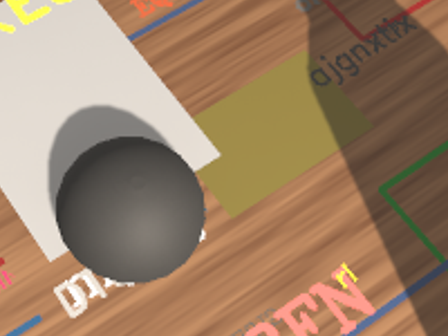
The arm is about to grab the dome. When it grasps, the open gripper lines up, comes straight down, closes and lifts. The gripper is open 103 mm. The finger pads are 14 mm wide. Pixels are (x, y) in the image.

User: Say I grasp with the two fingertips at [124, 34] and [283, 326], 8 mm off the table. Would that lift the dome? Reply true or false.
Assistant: false
